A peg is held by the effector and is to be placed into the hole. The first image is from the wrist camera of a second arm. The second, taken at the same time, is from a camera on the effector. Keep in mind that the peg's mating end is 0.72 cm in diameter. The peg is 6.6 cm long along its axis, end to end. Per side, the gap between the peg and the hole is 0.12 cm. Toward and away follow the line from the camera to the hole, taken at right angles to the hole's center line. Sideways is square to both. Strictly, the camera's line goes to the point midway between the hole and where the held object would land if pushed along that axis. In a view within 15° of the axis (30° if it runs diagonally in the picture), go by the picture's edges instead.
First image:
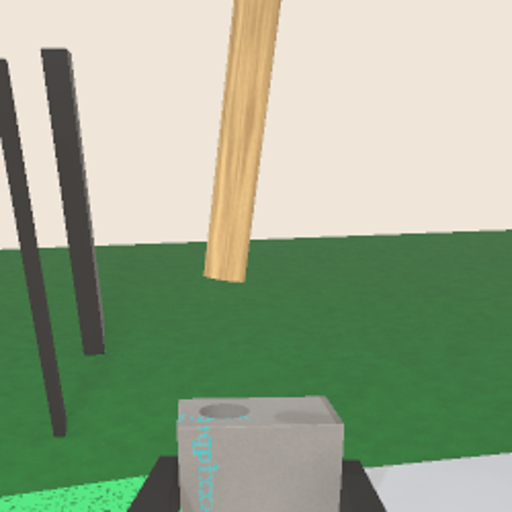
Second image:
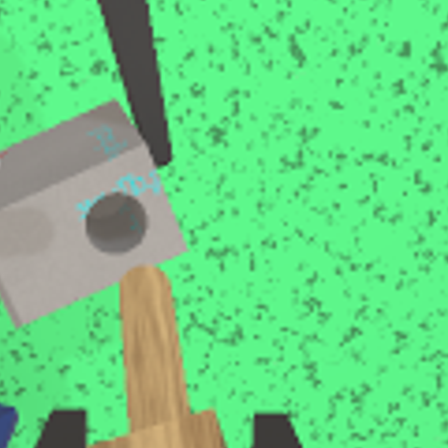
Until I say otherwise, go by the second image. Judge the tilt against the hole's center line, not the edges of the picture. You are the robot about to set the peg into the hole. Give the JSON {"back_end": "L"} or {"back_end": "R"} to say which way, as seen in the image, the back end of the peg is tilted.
{"back_end": "L"}

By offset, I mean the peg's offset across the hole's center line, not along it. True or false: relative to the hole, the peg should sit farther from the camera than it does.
False

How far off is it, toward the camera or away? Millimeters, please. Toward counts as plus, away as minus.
-1.5 mm
